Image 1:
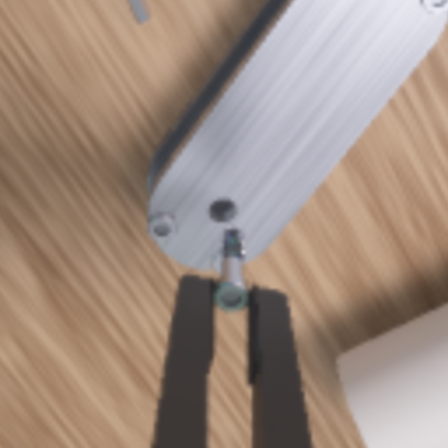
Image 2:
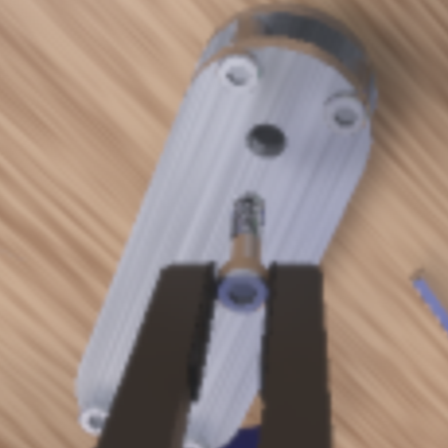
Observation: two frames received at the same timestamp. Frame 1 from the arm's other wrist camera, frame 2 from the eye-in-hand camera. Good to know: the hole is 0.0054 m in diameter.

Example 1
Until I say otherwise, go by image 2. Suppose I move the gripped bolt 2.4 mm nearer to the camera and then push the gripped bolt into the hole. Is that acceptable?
No. Swing the gripped bolt's rear end 6° to the left, pivoting on its tip. Then make that move, and slide it straight in.
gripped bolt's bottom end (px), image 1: (233, 236)
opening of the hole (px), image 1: (222, 210)
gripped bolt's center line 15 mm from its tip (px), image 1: (231, 286)
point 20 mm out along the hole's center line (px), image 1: (230, 274)
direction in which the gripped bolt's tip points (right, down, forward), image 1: [0.02, -0.46, 0.89]
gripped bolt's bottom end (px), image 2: (249, 204)
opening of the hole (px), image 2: (266, 141)
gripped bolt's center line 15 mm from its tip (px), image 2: (244, 275)
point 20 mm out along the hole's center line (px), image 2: (244, 225)
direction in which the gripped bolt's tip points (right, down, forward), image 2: [-0.03, -0.46, 0.89]
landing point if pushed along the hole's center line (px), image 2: (262, 156)
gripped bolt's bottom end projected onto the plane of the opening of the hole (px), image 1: (228, 200)
